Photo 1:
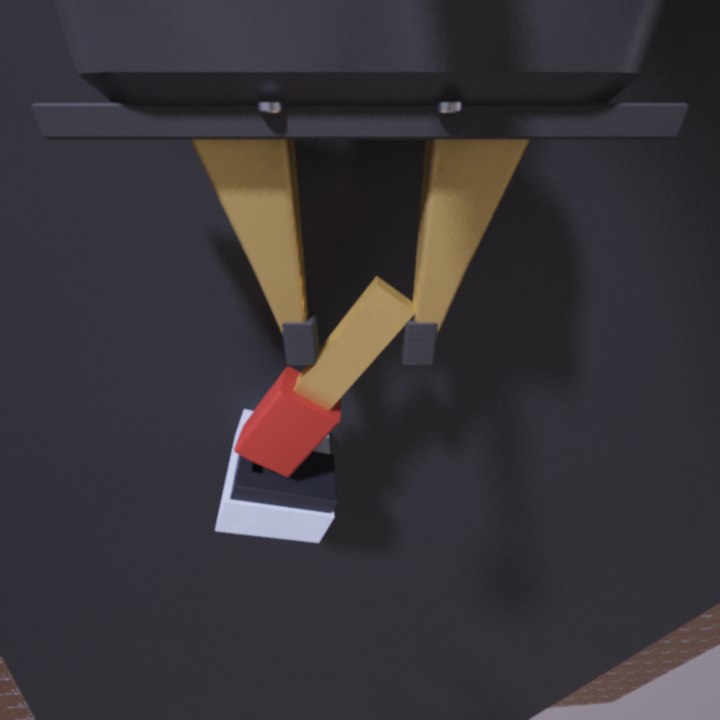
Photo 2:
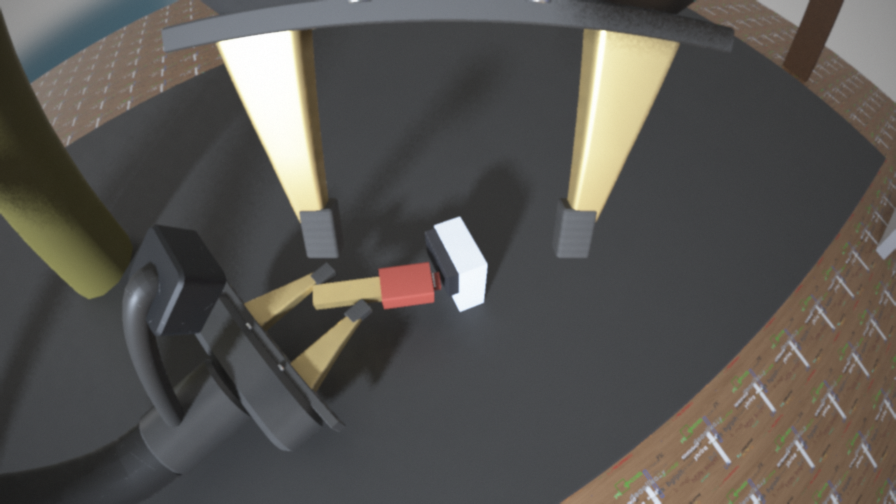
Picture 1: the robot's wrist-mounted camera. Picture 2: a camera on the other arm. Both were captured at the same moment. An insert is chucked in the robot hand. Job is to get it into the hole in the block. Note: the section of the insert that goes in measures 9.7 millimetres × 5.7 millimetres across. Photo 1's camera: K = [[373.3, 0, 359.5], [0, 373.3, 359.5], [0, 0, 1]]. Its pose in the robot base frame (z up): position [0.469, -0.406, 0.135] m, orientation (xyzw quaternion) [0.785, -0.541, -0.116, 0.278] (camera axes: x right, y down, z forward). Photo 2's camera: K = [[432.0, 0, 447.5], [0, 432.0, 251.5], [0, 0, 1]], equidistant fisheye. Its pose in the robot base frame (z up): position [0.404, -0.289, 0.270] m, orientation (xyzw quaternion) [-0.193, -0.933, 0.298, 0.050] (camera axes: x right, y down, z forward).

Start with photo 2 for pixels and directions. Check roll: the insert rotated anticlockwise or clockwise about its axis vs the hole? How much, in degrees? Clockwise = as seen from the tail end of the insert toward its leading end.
Clockwise, 7°

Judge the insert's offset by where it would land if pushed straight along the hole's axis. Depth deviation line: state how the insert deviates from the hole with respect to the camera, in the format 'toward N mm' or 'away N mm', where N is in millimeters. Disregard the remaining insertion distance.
toward 1 mm

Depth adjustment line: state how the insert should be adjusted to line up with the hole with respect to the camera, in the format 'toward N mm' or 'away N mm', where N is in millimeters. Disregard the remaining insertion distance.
away 1 mm

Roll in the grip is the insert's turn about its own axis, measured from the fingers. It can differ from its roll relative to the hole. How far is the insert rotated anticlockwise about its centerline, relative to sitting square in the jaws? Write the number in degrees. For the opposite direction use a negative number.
0

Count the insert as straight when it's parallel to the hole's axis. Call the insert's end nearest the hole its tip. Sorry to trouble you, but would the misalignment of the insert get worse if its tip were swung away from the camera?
No

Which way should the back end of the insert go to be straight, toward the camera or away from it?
Toward the camera, by 6°.

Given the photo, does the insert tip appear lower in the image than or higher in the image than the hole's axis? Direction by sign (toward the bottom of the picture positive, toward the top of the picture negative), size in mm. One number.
4

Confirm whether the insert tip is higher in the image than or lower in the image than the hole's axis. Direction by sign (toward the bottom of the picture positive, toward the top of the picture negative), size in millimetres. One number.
4

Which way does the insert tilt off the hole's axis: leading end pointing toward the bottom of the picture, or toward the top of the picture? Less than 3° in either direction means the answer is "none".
Down

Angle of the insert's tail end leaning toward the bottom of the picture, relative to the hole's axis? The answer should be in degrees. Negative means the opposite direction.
-12
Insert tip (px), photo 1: (259,458)
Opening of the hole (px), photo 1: (267,466)
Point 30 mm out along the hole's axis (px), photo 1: (290,409)
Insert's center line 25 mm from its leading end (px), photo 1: (293,416)
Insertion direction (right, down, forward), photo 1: [-0.39, 0.79, 0.48]
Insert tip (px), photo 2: (439,280)
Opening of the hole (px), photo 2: (441,274)
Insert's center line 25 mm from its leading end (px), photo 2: (400,286)
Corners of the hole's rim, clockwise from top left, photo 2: (438,264), (444,277), (445,283), (438,270)
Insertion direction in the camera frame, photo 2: [0.92, -0.33, 0.21]
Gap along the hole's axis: 3 mm
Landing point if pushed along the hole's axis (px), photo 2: (443,279)
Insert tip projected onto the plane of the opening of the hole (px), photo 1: (257,463)

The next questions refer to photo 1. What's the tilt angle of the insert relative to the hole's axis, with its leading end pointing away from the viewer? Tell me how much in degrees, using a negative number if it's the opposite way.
-1
